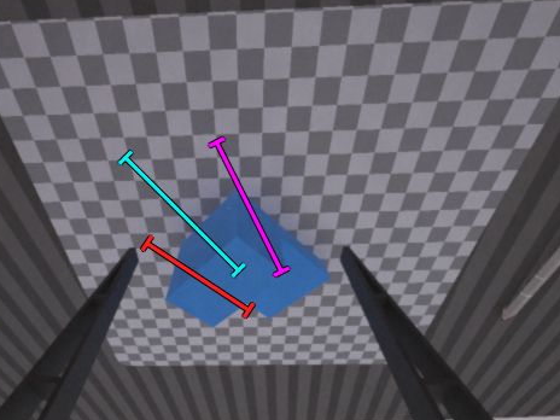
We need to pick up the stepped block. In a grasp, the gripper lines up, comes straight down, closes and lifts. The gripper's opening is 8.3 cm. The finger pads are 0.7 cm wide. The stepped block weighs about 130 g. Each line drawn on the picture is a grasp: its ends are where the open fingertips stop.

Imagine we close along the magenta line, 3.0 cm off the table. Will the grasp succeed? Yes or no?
No
